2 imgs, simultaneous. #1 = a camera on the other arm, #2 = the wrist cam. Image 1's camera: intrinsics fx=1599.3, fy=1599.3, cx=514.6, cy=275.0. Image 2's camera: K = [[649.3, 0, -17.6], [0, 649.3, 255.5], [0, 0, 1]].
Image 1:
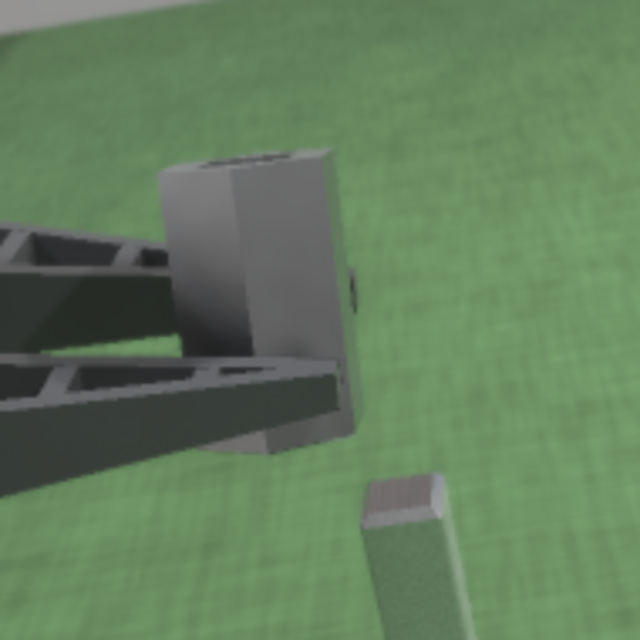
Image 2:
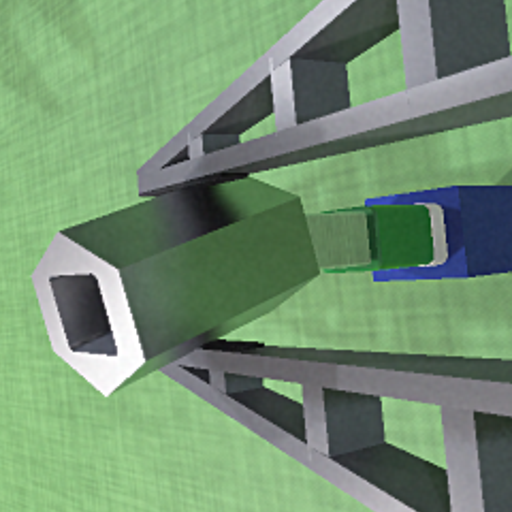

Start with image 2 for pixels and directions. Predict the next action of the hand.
Tilt the gripped hex adapter's rear end 14.2 degrees up in the image and 2.4 degrees closer to the camera, pivoting on its leading end. Move the gripped hex adapter 1.1 mm down in the image and 15.3 mm farther from the camera. Then push it straight on.
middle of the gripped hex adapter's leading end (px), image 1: (282, 431)
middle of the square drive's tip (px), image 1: (400, 493)
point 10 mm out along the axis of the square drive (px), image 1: (388, 436)
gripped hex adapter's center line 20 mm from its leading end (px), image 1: (265, 300)
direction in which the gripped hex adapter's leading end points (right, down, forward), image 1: [0.10, 0.98, 0.15]
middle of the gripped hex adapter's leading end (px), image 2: (254, 240)
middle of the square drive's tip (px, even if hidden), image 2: (234, 247)
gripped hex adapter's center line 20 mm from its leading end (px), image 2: (176, 274)
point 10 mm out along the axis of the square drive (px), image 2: (202, 249)
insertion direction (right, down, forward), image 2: [0.87, -0.05, 0.50]
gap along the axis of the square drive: 13.6 mm
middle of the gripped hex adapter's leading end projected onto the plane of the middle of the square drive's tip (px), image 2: (299, 238)
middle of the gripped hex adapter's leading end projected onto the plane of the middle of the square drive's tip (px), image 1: (301, 509)
